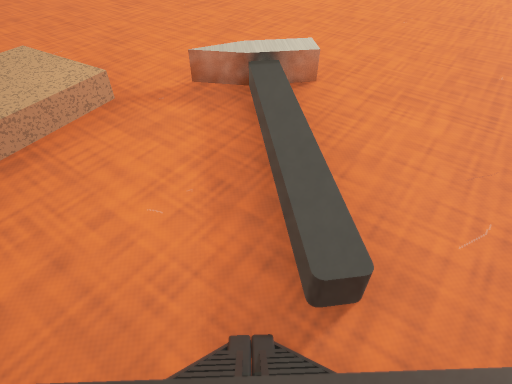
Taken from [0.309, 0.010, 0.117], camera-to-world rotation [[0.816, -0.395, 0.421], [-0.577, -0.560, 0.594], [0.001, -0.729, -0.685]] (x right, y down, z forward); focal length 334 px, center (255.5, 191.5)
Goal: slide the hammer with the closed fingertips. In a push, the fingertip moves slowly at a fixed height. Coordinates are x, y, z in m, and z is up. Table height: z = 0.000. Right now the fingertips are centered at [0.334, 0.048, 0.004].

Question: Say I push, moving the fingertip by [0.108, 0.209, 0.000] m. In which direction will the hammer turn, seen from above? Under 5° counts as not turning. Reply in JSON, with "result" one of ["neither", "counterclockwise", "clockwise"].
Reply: {"result": "clockwise"}

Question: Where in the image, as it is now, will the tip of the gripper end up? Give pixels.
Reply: [215, 62]

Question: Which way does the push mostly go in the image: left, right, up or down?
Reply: up

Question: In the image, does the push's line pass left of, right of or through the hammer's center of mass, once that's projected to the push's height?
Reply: Left of it
